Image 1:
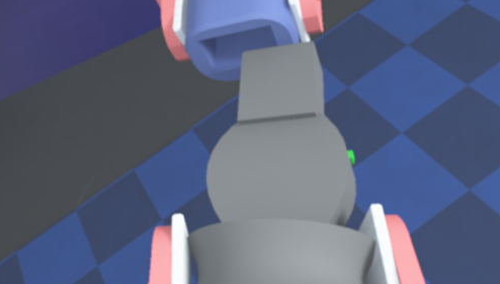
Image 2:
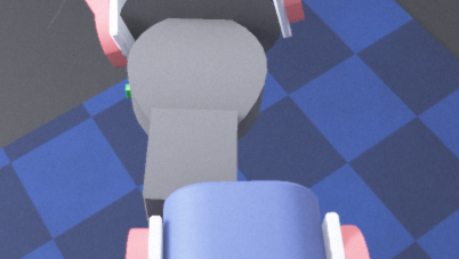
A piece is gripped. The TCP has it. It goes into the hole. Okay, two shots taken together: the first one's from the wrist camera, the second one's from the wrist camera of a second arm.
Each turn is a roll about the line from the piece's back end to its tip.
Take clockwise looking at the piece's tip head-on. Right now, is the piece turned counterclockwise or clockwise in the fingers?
clockwise
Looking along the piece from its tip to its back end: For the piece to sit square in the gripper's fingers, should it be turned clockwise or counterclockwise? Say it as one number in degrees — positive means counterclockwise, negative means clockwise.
17
